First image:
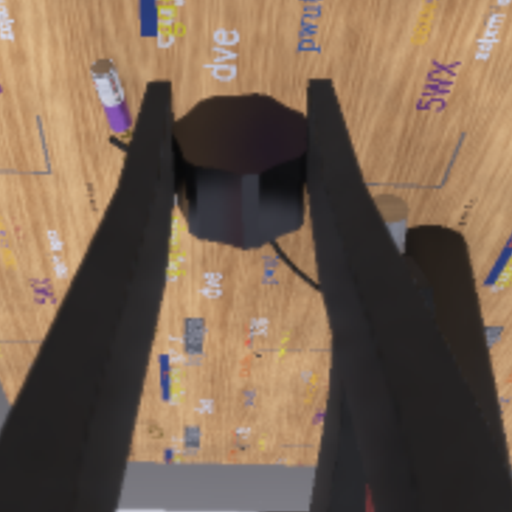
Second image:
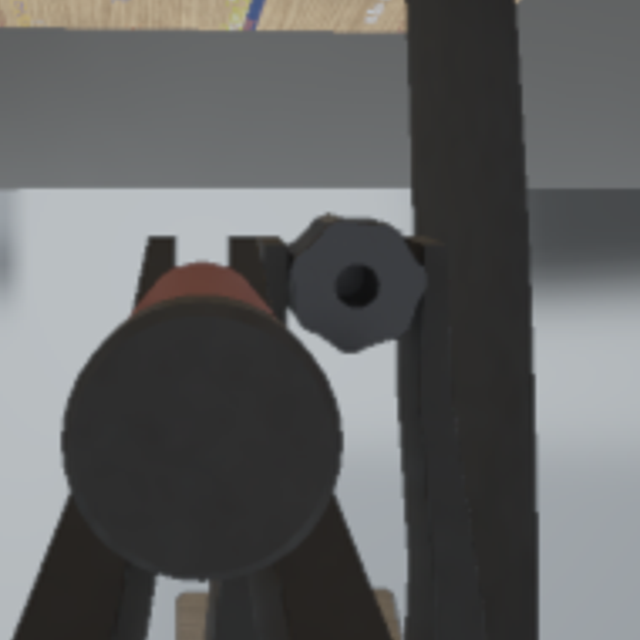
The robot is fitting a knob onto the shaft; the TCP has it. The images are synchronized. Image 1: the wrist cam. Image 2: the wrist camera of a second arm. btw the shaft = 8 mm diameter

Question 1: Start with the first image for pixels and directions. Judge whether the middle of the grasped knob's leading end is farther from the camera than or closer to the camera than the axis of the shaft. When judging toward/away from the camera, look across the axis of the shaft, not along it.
Closer
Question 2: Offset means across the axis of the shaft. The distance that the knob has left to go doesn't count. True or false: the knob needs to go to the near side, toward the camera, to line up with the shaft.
False
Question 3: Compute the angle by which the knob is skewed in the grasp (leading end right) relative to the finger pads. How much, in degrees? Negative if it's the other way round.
0
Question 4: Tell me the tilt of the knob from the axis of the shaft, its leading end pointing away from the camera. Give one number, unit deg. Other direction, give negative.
-4
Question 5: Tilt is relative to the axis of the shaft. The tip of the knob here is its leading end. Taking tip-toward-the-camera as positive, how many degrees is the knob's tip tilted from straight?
4 degrees
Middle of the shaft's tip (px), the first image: (388, 208)
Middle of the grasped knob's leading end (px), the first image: (242, 204)
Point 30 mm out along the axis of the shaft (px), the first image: (402, 84)
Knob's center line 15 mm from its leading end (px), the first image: (241, 141)
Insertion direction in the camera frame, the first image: [0.03, 0.80, 0.60]
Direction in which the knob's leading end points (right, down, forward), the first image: [0.01, 0.84, 0.54]
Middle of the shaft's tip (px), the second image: (202, 283)
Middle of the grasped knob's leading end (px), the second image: (357, 286)
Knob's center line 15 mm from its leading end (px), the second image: (343, 276)
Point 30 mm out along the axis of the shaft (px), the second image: (202, 274)
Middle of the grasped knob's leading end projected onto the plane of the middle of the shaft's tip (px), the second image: (360, 287)
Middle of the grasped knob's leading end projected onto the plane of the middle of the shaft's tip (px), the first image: (242, 214)
